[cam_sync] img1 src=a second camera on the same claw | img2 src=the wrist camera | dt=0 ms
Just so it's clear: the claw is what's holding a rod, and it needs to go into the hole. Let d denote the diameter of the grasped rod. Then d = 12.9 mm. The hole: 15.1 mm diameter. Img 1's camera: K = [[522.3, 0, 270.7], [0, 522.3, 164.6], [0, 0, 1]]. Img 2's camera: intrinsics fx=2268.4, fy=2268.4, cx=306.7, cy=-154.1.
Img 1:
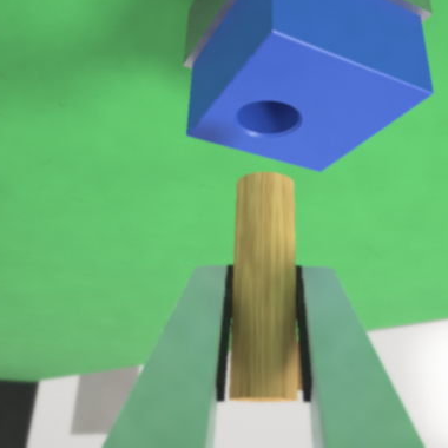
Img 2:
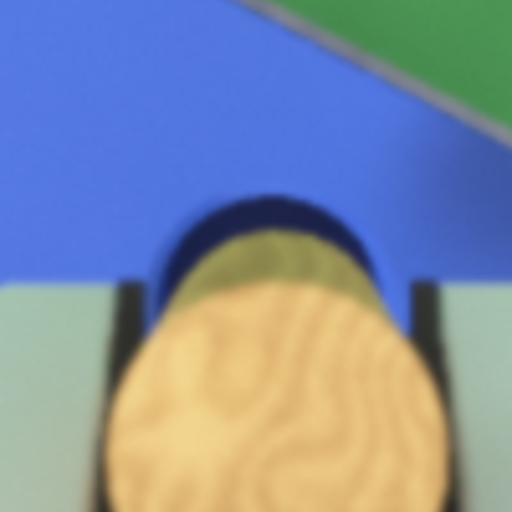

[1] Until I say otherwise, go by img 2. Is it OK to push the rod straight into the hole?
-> Yes. It's lined up and straight, so guide it straight in.
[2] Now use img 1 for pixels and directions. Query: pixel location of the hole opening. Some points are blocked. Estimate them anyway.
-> (267, 120)
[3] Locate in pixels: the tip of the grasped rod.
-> (265, 184)
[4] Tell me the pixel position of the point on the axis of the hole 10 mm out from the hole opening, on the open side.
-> (267, 156)
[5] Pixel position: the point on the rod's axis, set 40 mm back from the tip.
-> (263, 375)
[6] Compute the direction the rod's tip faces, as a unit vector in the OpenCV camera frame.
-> [0.00, -0.89, 0.46]
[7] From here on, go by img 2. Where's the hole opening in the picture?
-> (270, 312)
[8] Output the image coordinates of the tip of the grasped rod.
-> (277, 345)
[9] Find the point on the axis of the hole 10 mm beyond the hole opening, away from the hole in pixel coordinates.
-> (269, 326)
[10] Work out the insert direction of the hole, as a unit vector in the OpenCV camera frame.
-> [-0.01, 0.12, 0.99]
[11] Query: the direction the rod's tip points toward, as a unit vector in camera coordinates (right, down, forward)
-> [-0.01, 0.12, 0.99]
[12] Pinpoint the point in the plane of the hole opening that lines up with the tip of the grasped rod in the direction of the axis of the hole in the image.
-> (277, 319)
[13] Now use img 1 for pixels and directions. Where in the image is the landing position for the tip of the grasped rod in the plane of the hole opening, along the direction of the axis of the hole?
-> (266, 119)
